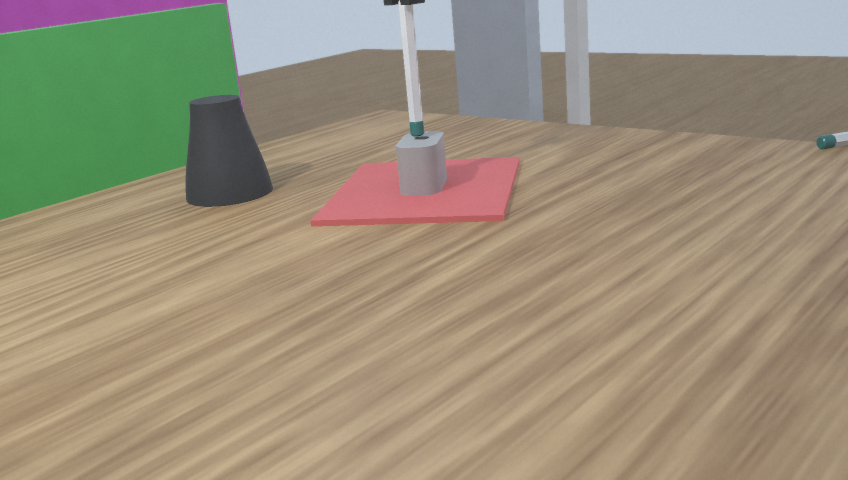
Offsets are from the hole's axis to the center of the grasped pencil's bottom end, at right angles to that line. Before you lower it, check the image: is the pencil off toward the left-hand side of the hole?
Yes
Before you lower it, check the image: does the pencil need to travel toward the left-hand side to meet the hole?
No
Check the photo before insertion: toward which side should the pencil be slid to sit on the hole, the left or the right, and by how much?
The right, 2.9 mm
